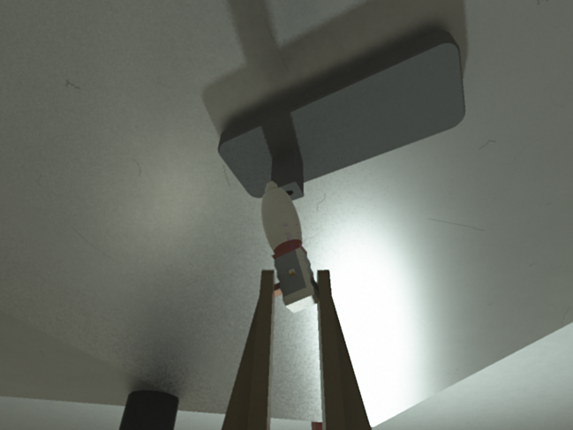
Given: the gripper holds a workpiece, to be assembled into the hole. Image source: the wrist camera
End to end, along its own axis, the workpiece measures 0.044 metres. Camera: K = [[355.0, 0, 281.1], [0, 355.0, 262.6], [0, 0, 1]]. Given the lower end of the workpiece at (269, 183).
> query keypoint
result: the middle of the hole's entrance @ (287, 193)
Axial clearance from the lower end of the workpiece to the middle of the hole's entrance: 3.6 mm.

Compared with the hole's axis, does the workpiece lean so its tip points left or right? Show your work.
Tip at (269, 183)
30 mm back along its center line: (291, 258)
If it were straight, that would be at (265, 257)
The difference has a component of 25.9 px right
At about 3.72 px/mm, that's 25.9 / 3.72 = 7.0 mm
Its rear end leans asin(7.0 / 30) = 13° that way, so its tip points left
Answer: Left

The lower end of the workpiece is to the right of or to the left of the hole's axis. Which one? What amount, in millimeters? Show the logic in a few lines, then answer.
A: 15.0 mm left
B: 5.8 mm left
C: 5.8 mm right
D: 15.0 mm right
Tip at (269, 183), hole at (287, 193)
Gap along the axis ≈ 3.6 mm
Pushed straight in, it lands at (270, 175)
Its miss has a component of 17.6 px left
Scale that way ≈ 3.01 px/mm
Offset = 17.6 / 3.01 = 5.8 mm
Answer: B

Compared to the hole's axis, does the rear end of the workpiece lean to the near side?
No

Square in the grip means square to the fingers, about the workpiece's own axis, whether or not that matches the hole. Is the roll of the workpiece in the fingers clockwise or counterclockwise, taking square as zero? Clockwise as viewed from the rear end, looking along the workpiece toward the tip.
Counterclockwise

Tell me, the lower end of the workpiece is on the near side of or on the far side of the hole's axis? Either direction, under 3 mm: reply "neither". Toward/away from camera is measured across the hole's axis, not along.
Near side

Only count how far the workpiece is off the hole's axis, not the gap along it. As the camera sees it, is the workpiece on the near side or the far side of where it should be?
the near side
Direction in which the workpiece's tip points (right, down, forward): [-0.21, -0.81, 0.55]
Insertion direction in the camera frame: [0.02, -0.80, 0.60]
